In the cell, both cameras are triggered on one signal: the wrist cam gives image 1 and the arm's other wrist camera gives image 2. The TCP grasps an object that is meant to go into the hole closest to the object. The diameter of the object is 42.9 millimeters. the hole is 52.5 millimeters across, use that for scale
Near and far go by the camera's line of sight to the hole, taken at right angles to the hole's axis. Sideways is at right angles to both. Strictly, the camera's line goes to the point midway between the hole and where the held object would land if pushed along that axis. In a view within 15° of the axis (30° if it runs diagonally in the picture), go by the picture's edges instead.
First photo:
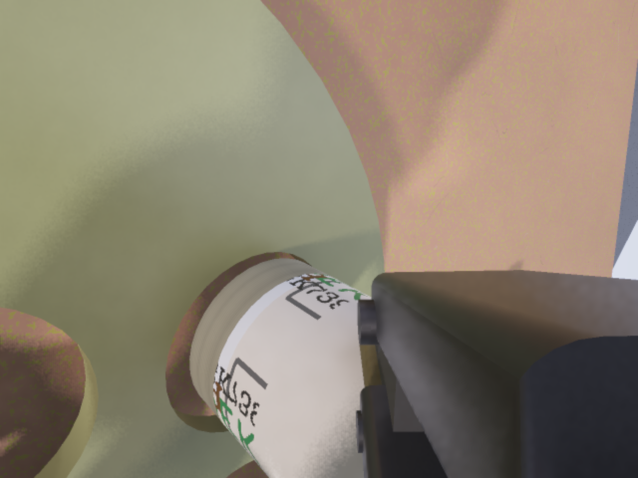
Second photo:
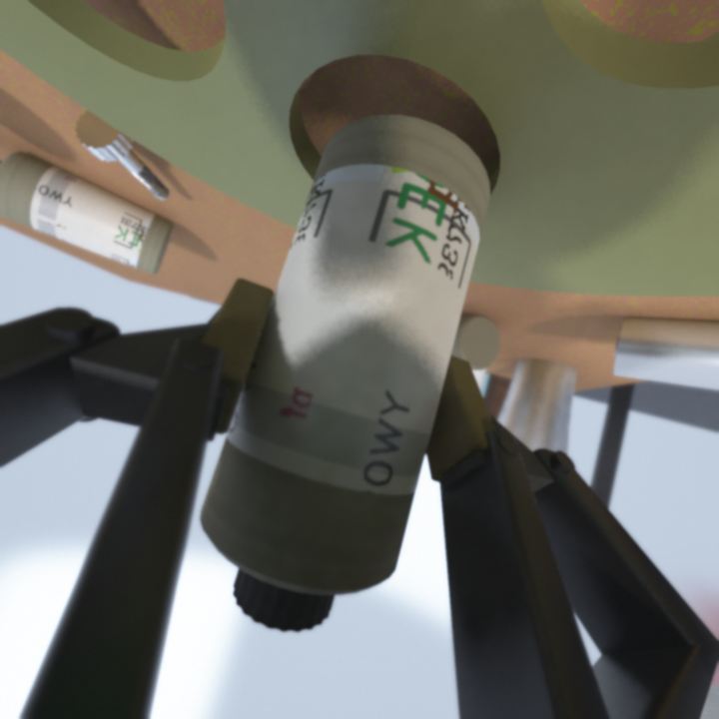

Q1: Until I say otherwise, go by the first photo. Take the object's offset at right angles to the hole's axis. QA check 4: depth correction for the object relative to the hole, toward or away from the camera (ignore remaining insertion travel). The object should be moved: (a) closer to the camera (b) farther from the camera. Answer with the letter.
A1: b
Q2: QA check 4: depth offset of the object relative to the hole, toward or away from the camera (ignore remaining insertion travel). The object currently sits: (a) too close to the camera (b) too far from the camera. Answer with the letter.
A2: a
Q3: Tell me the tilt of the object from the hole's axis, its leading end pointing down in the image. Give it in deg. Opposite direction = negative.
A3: -2
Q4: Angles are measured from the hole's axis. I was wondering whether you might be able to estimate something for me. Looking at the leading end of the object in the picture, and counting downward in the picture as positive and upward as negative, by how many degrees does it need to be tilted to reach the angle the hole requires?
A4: +2°
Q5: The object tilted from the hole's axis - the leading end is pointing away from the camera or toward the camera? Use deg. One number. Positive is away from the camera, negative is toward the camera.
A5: 1
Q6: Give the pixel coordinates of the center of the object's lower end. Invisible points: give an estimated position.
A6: [262, 332]
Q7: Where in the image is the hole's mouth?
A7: [257, 343]
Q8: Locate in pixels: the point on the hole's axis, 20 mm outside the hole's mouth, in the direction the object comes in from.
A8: [307, 379]
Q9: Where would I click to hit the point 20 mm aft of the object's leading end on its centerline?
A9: [311, 370]
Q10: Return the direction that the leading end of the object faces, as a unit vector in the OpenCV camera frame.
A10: [-0.66, -0.30, 0.69]
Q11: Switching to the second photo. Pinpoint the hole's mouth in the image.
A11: [389, 168]
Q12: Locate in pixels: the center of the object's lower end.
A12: [403, 186]
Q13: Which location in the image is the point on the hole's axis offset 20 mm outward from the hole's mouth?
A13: [367, 240]
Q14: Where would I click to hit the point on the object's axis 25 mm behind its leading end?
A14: [377, 275]
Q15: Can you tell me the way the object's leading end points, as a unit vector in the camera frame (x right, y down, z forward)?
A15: [0.28, -0.95, 0.14]
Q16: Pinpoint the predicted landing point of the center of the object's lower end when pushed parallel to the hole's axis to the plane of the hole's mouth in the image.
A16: [406, 177]
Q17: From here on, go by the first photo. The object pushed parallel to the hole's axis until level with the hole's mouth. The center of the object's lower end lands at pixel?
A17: [256, 328]
